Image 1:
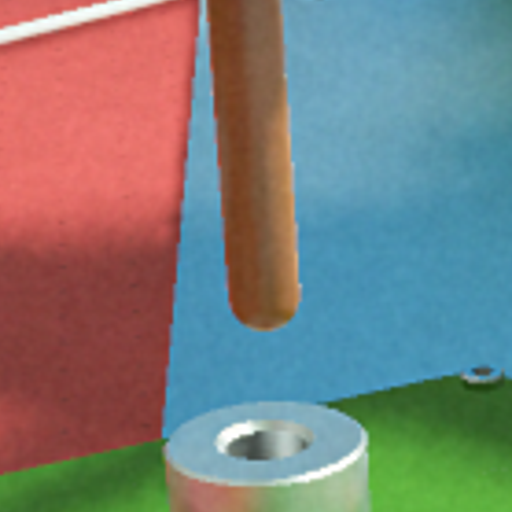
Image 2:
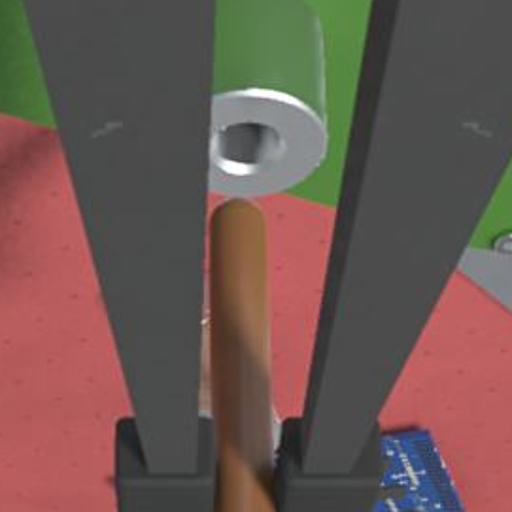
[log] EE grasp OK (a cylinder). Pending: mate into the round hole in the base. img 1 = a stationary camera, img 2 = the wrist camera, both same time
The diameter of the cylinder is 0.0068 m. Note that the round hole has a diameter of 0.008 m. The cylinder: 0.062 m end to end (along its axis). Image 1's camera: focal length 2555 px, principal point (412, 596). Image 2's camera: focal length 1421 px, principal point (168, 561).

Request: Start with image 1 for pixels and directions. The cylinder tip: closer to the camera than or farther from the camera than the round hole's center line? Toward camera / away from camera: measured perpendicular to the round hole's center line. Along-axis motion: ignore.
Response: Farther
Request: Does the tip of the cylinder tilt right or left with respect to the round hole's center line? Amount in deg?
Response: 0°
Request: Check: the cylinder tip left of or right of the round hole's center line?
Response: Right
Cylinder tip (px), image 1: (266, 328)
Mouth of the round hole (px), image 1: (265, 439)
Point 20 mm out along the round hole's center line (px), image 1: (251, 241)
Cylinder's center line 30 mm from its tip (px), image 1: (244, 17)
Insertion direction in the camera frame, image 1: [0.04, 0.89, 0.46]
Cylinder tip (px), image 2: (236, 203)
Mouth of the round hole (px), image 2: (247, 148)
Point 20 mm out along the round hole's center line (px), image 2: (250, 286)
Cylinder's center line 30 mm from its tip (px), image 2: (241, 429)
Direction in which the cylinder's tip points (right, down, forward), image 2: [0.00, -0.92, 0.39]
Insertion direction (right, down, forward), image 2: [0.00, -0.92, 0.40]
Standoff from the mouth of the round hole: 10.2 mm
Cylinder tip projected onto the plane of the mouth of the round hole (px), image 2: (235, 133)
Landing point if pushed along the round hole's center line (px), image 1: (272, 426)
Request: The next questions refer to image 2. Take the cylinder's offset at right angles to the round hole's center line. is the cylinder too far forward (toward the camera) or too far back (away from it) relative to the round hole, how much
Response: too far forward, 2.8 mm
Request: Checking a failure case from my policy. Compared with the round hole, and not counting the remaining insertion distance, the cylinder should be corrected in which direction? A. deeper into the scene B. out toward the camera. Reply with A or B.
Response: A
